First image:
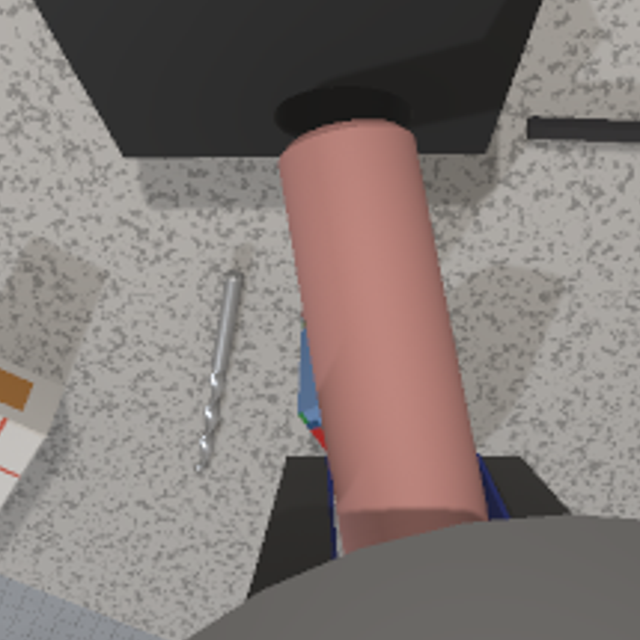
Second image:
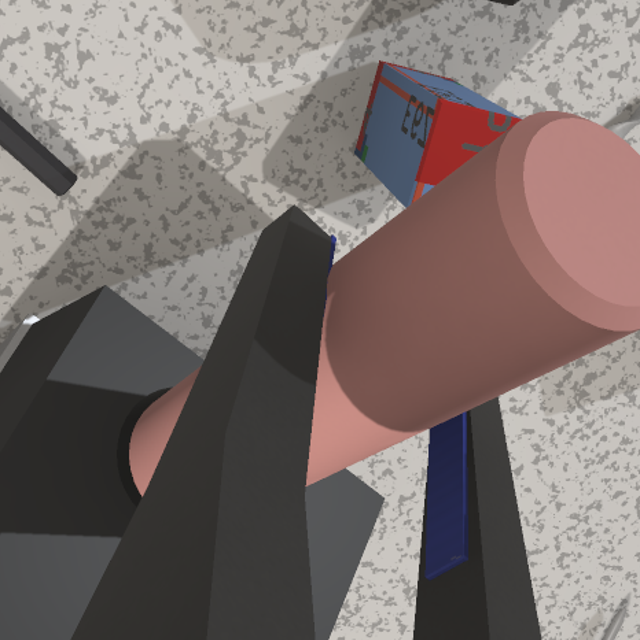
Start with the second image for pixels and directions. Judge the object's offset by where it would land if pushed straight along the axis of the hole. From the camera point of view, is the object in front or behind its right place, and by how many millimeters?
In front, 1 mm
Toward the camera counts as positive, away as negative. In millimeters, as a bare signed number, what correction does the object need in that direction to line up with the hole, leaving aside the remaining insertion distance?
-1
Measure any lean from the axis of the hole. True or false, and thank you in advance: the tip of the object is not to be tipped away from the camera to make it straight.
True
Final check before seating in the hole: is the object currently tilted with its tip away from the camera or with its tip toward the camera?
It is tilted with its tip 5° away from the camera.
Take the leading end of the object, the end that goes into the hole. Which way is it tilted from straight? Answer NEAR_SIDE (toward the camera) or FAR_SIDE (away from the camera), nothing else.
FAR_SIDE
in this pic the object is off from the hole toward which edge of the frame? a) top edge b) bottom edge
b
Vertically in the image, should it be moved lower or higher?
Higher
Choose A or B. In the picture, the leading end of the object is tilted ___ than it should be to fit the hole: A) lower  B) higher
A
